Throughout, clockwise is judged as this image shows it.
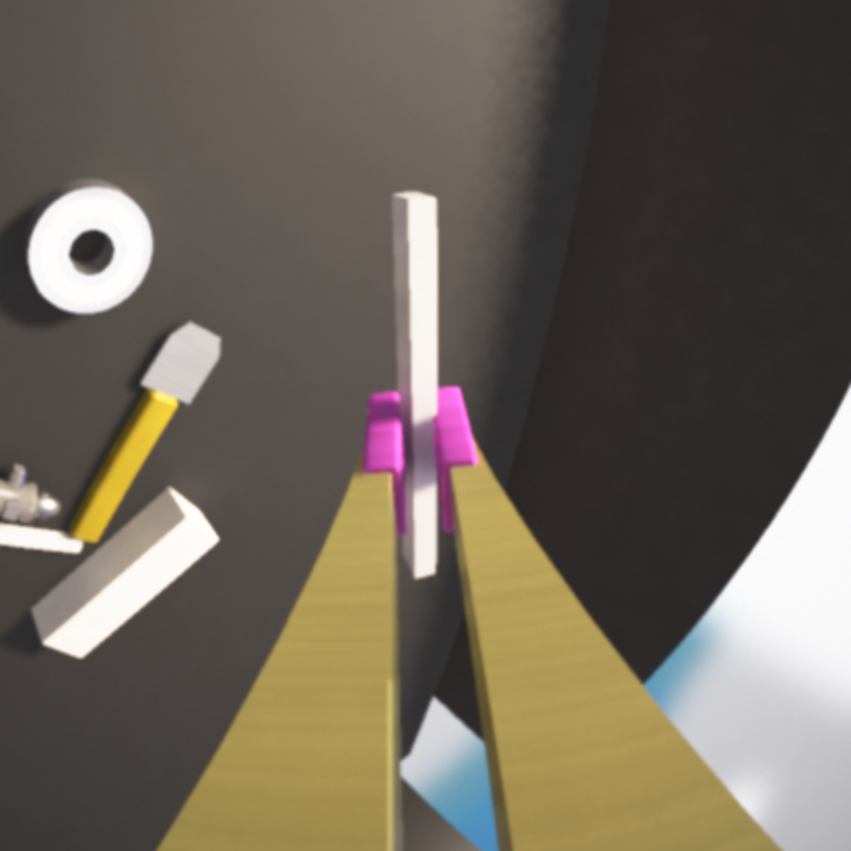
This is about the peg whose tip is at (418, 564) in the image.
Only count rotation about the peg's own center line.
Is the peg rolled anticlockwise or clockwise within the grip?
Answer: anticlockwise
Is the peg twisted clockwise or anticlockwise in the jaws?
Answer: anticlockwise
